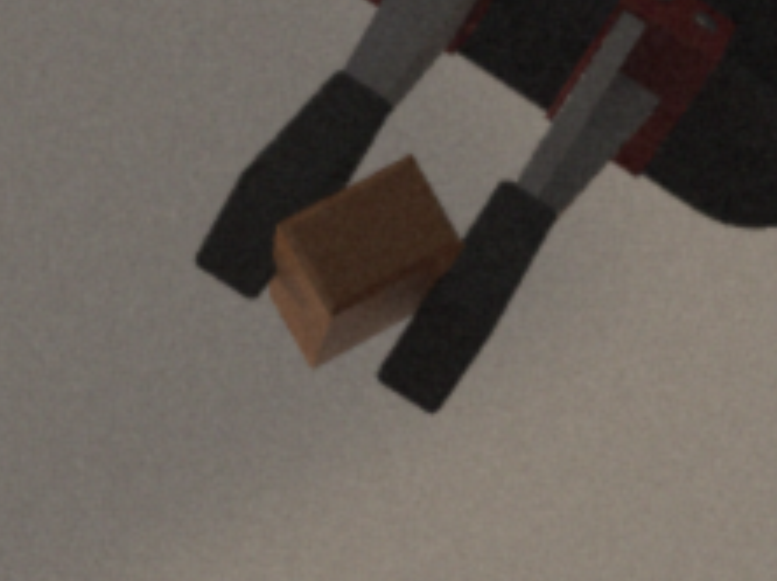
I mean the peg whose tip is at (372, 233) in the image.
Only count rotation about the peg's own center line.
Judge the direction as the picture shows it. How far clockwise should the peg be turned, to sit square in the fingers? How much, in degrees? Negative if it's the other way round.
-28
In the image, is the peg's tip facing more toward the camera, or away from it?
toward
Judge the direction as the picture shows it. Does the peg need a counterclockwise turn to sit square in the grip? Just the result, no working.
yes
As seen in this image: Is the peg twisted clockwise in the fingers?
yes
